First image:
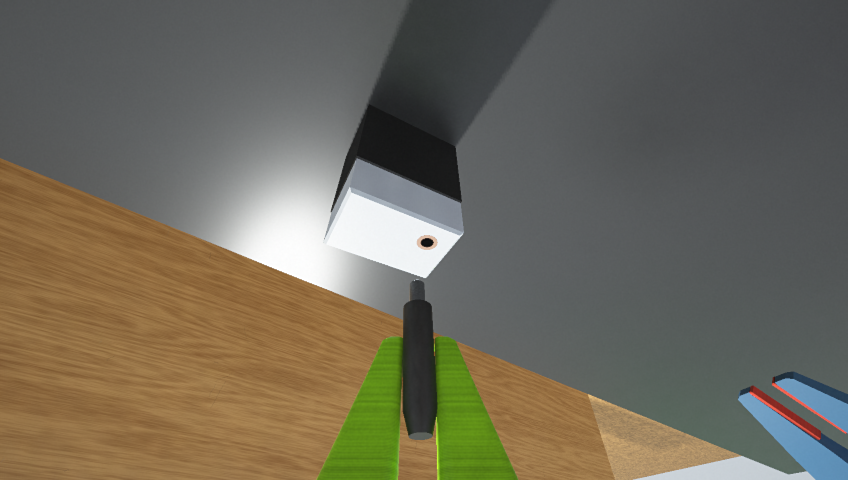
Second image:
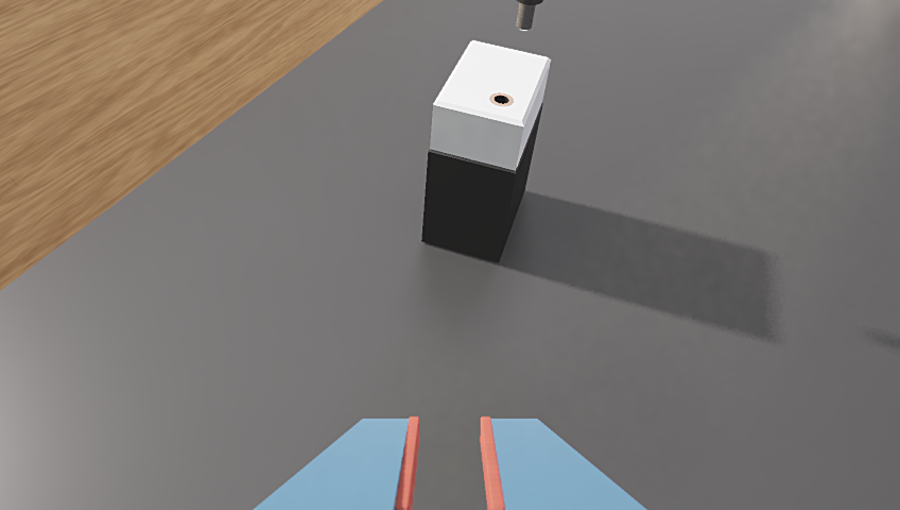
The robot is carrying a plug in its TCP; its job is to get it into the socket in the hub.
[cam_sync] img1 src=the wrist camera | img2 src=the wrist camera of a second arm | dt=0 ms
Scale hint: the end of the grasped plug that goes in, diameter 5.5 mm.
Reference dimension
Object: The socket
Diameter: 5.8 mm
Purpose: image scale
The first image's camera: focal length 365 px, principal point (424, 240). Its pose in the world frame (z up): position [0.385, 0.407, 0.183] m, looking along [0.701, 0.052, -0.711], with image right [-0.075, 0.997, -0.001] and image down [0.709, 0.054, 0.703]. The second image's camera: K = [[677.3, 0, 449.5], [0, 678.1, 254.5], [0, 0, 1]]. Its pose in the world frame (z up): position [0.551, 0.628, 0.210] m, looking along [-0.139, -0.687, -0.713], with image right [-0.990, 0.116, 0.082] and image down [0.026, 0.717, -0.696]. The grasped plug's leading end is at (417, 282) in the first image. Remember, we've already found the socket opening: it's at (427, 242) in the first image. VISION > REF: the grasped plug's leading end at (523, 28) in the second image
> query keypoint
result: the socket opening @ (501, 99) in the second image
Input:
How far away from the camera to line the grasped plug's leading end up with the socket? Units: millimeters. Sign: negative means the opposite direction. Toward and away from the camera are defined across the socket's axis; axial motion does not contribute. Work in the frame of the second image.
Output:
-5
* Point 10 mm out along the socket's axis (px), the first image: (427, 259)
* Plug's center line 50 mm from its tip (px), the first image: (420, 428)
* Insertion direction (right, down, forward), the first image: [0.00, -0.70, 0.71]
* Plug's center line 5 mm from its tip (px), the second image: (525, 14)
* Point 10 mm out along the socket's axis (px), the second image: (505, 75)
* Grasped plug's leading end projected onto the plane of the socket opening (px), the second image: (512, 93)
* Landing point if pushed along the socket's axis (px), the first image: (417, 233)
